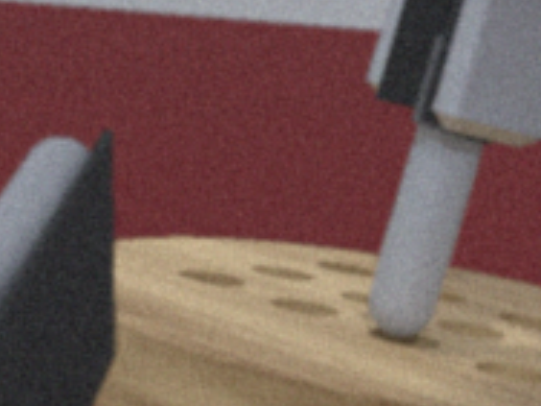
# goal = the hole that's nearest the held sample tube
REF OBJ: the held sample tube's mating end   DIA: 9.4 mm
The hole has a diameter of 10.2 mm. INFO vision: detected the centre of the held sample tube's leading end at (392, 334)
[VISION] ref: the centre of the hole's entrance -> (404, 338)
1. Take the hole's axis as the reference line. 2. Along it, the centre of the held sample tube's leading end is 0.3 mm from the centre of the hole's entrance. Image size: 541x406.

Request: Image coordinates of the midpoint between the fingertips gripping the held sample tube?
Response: (449, 121)
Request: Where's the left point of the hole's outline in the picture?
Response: (367, 331)
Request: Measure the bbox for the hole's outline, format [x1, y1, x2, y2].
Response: [367, 328, 440, 348]
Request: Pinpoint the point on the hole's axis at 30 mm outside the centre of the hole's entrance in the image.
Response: (440, 121)
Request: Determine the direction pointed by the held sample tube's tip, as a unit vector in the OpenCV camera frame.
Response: [-0.29, 0.96, -0.03]
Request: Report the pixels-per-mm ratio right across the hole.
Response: 7.3
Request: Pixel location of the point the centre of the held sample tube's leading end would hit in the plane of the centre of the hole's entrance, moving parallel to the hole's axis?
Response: (392, 336)
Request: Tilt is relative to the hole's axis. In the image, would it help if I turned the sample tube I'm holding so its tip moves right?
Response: Yes
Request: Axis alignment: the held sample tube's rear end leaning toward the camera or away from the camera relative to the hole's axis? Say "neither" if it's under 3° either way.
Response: neither
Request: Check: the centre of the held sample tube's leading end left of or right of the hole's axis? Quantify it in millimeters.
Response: left, 1.7 mm
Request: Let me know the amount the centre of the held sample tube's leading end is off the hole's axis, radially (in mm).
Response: 1.7 mm
